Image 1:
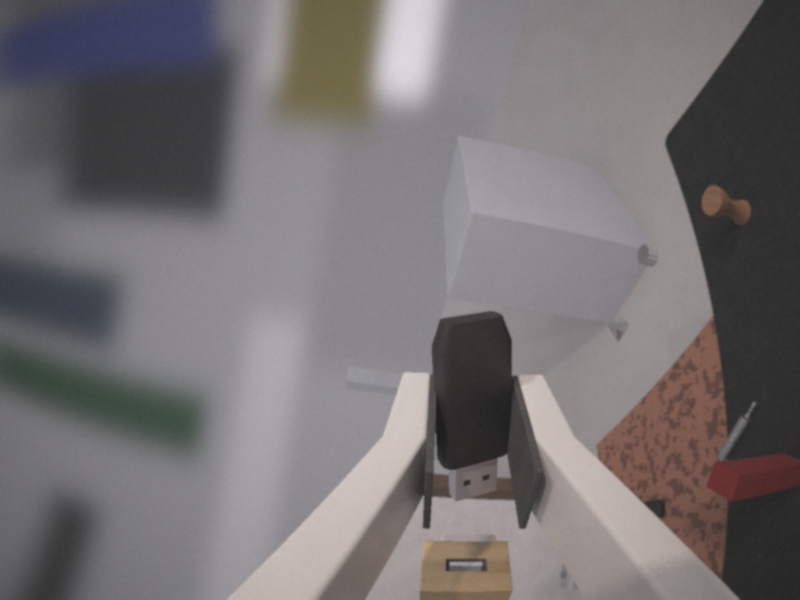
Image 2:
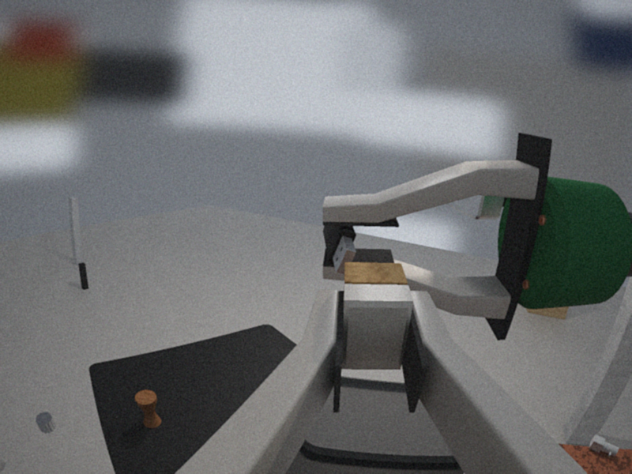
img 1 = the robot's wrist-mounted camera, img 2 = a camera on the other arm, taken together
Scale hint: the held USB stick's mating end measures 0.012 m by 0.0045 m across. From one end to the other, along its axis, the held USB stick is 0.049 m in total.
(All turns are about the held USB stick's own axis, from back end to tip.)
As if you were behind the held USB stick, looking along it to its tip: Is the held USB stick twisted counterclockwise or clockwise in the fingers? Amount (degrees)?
20 degrees counterclockwise
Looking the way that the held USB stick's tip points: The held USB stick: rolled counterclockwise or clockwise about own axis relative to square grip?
counterclockwise
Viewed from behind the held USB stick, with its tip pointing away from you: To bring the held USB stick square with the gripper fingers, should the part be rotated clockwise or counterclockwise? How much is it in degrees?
20 degrees clockwise
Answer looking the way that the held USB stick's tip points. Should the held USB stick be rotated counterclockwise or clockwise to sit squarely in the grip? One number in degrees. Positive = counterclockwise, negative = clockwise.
-20
